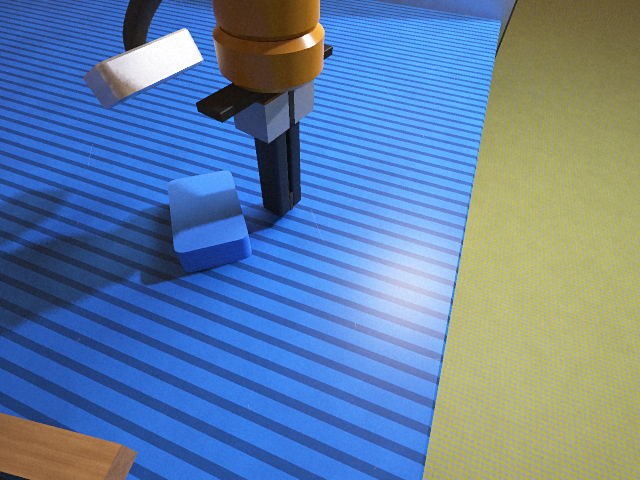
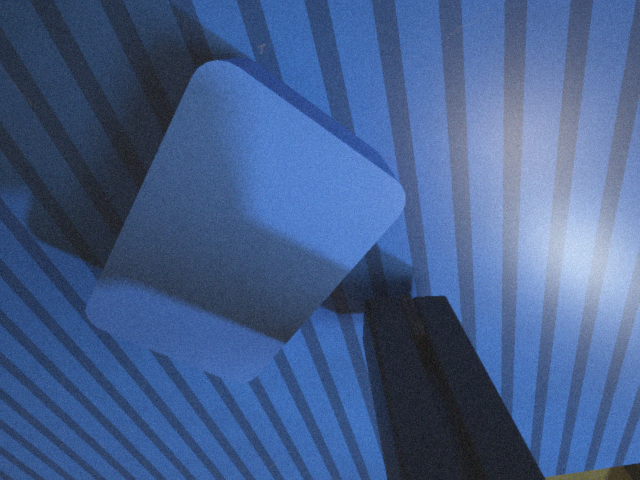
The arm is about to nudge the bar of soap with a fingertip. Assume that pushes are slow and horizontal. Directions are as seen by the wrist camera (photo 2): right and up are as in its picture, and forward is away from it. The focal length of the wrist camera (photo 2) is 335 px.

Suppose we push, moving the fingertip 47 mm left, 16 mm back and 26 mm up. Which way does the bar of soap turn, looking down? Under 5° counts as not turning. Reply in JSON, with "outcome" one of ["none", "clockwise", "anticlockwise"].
{"outcome": "none"}

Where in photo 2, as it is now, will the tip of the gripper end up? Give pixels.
[259, 242]
